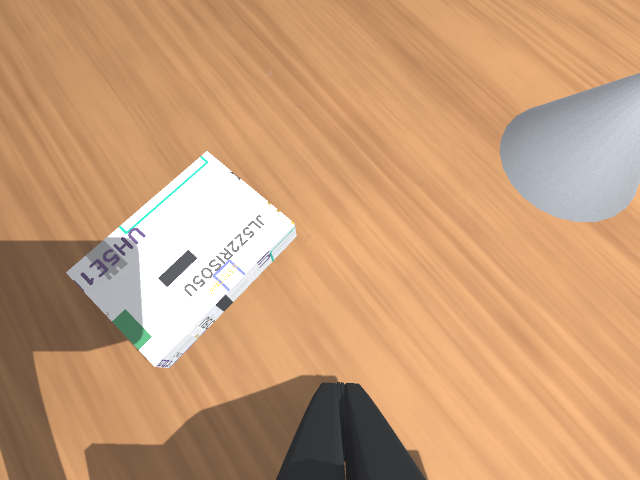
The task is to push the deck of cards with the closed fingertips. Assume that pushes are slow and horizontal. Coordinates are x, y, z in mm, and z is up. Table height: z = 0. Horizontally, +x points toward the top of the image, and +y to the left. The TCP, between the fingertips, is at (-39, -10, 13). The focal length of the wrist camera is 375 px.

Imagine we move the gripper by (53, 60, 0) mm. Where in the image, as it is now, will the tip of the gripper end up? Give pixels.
(209, 273)

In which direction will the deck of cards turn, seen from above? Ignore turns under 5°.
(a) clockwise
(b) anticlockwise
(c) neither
c

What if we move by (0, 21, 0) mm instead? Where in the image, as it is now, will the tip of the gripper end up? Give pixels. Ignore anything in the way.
(289, 396)

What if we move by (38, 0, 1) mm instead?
(338, 305)
